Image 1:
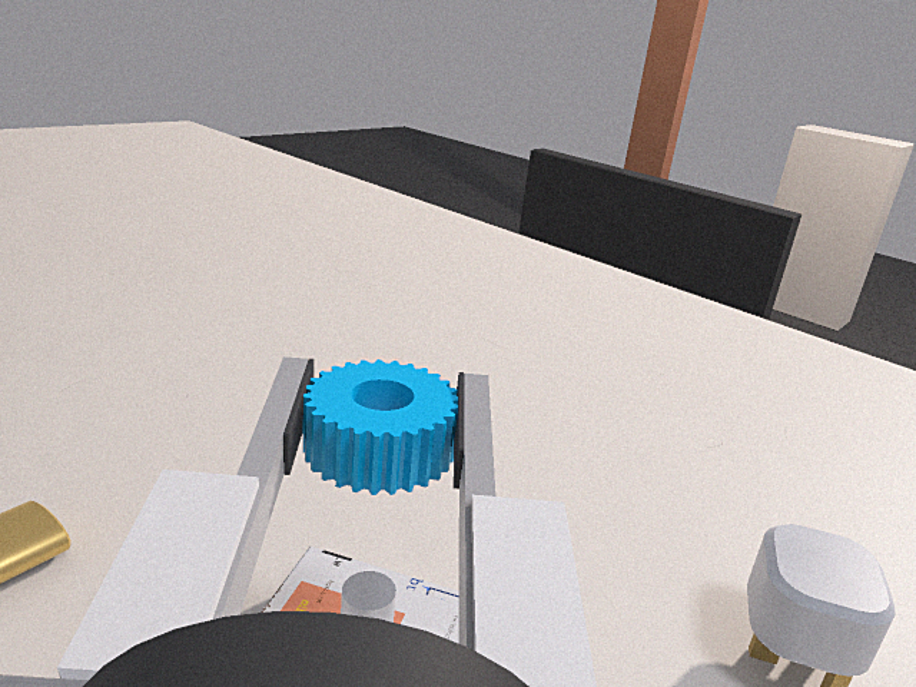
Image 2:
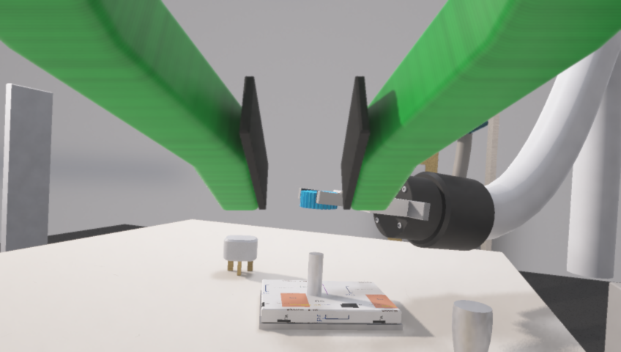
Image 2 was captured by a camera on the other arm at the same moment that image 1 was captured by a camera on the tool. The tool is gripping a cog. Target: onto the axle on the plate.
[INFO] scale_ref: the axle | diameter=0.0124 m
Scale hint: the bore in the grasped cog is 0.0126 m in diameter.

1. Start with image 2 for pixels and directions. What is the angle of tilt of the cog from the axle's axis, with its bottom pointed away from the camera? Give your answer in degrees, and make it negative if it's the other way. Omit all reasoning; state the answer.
1
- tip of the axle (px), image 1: (369, 590)
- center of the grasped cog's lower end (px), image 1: (379, 449)
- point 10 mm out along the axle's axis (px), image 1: (371, 556)
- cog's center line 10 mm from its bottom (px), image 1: (382, 407)
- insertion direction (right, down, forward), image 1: [-0.10, 0.90, 0.43]
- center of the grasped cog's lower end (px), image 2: (318, 207)
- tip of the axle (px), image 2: (316, 253)
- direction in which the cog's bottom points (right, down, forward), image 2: [-0.05, 1.00, 0.03]
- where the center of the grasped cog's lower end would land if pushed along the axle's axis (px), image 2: (316, 253)
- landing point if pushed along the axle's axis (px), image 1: (369, 590)
